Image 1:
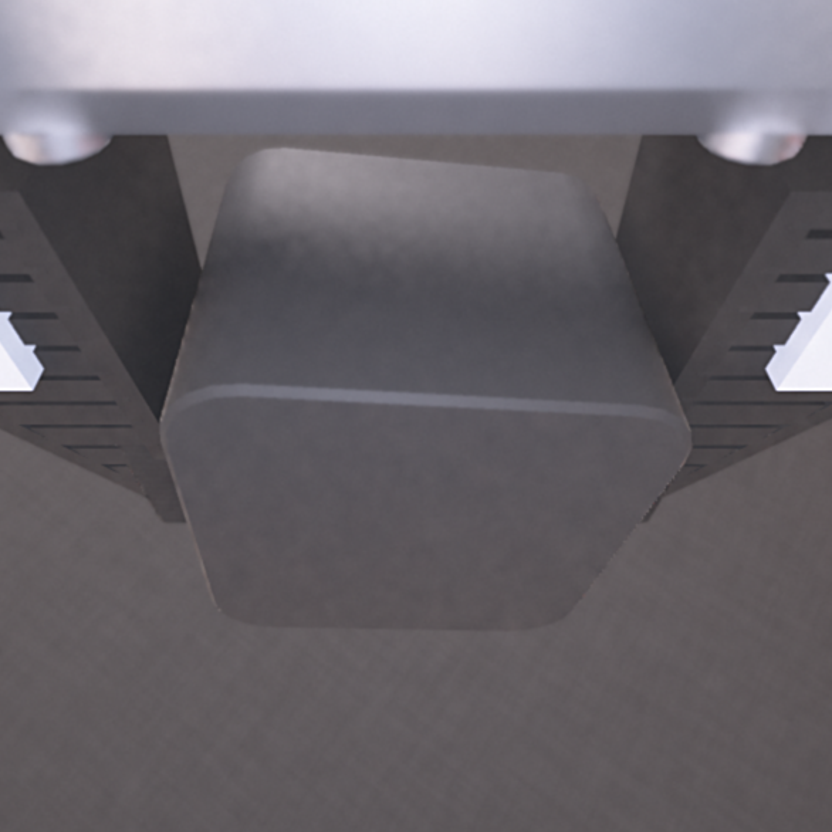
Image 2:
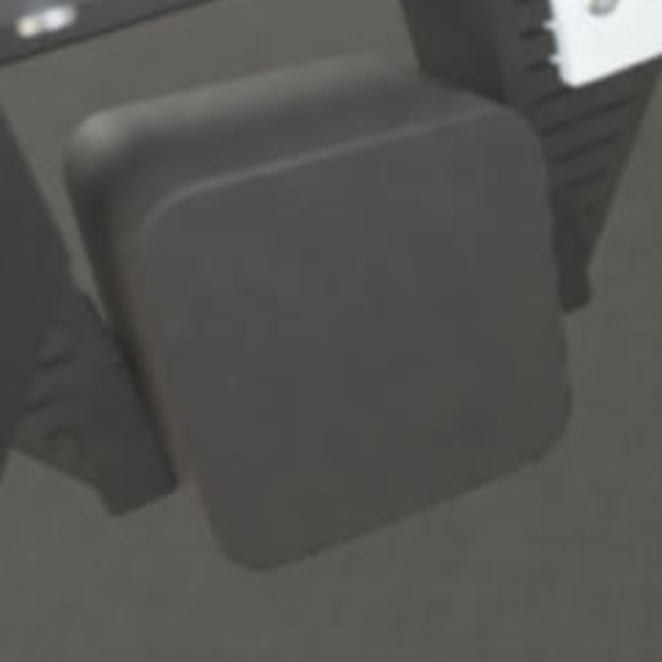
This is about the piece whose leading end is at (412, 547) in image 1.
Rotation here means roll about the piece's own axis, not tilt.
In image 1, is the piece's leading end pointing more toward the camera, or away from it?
toward

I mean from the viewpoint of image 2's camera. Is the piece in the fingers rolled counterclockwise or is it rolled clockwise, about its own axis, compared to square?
clockwise
